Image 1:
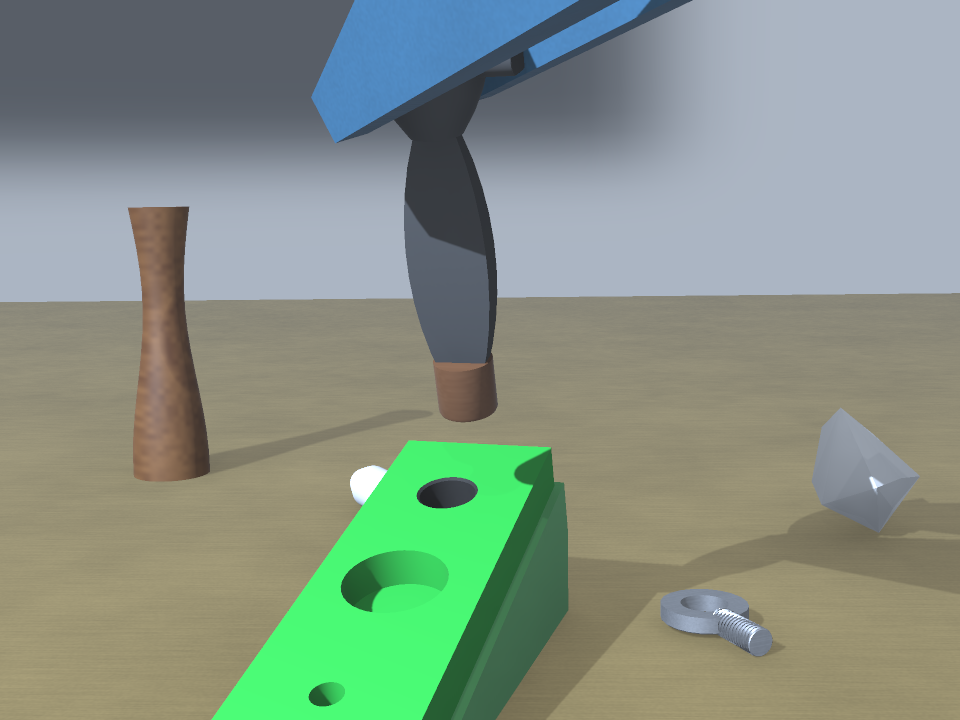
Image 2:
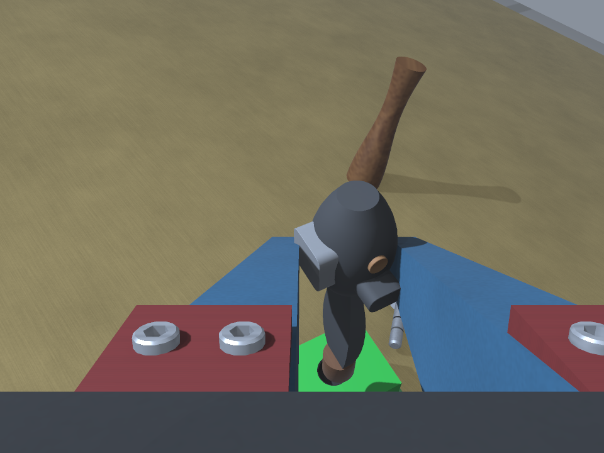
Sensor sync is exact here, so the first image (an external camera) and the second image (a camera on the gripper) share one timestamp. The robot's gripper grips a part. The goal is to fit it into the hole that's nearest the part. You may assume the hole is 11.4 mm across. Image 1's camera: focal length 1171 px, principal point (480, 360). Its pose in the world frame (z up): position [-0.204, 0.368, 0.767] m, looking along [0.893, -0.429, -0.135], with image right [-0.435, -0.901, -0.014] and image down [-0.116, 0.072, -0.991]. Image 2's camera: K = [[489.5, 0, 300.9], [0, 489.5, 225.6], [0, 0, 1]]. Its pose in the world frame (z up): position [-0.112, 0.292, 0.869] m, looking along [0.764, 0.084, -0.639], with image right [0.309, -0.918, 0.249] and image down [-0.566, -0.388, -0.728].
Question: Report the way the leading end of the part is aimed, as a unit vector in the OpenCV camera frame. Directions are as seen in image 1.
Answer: [0.10, 0.91, 0.40]

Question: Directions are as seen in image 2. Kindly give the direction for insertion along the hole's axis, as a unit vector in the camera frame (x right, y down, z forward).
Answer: [0.00, 0.66, 0.76]

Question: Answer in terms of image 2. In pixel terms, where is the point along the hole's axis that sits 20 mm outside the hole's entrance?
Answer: (335, 346)

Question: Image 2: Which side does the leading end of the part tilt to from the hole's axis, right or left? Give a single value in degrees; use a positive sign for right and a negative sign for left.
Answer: 0

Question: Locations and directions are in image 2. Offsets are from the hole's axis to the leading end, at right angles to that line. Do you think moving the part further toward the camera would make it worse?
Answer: Yes

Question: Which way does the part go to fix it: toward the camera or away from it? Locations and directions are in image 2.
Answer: Away from the camera, 8 mm.

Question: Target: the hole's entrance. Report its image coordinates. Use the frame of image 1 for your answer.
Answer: (447, 492)

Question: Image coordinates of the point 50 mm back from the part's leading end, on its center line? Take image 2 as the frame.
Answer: (347, 287)

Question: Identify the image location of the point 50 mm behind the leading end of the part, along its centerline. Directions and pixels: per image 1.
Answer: (438, 150)

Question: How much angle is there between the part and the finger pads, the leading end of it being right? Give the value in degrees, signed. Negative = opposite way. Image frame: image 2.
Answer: 0

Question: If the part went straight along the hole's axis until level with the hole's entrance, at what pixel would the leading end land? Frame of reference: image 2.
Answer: (335, 391)

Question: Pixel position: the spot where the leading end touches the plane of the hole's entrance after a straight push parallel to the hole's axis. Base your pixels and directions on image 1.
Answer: (479, 504)

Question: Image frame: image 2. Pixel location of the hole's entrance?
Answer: (333, 370)

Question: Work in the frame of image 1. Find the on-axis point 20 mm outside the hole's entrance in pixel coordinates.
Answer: (436, 403)

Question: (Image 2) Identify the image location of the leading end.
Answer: (338, 367)

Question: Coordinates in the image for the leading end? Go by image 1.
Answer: (468, 409)
